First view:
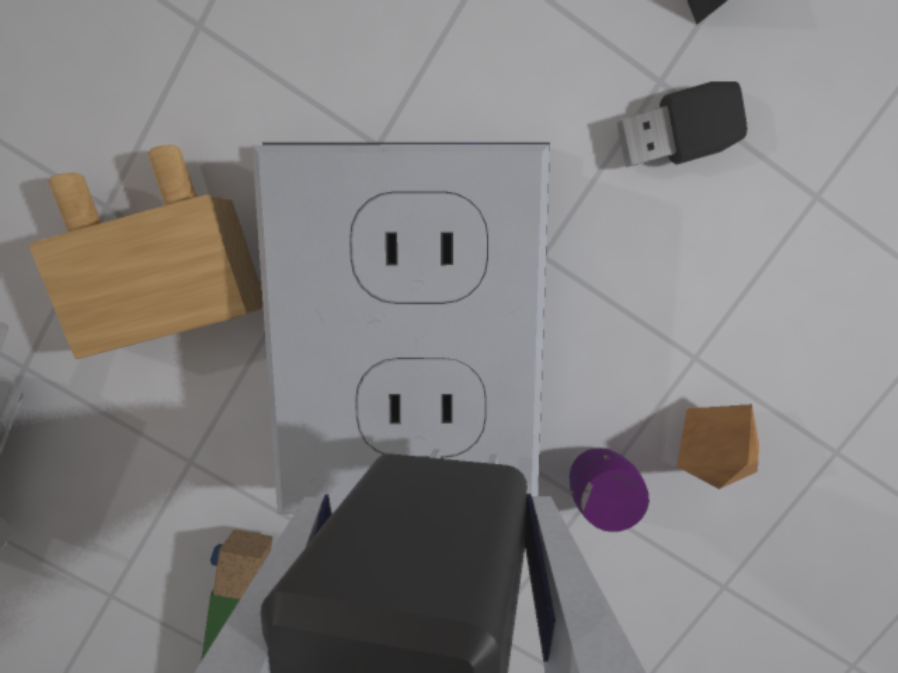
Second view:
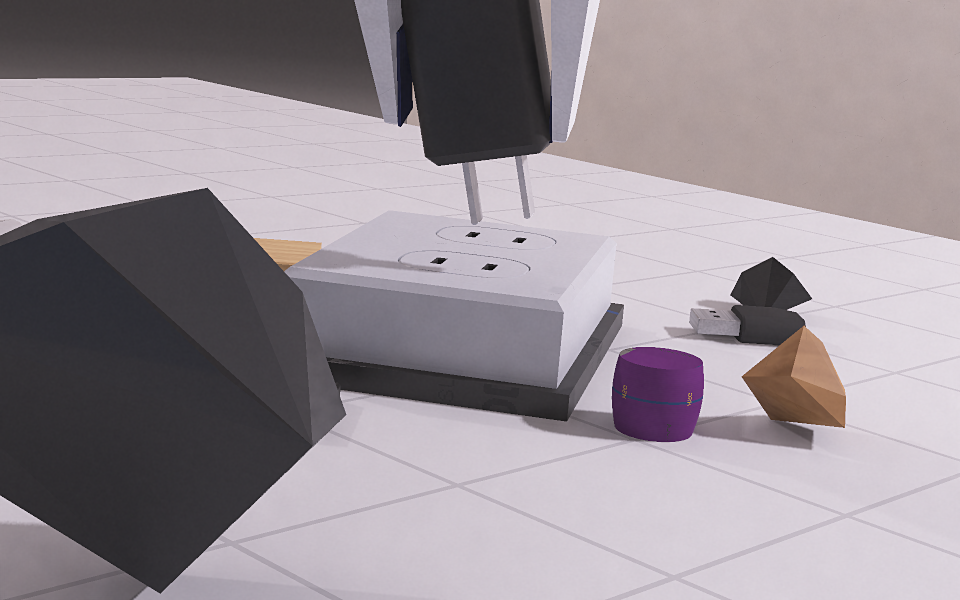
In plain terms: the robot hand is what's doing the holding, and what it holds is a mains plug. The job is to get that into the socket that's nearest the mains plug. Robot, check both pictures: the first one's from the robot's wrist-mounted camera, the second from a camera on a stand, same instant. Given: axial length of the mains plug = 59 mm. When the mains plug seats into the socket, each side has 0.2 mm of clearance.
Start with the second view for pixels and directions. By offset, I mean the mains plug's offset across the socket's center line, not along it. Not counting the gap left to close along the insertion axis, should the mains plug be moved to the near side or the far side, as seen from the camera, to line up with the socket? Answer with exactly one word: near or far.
far

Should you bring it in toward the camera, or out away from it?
Out away from it

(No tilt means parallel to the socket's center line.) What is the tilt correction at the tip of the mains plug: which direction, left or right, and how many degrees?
Left, 13.4°

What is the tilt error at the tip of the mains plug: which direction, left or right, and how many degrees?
Right, 13.4°

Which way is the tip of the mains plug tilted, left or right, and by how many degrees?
Right, 13.4 degrees

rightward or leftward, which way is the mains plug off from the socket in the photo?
rightward

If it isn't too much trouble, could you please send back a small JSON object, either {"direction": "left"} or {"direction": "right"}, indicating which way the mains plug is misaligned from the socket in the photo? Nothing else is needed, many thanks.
{"direction": "right"}
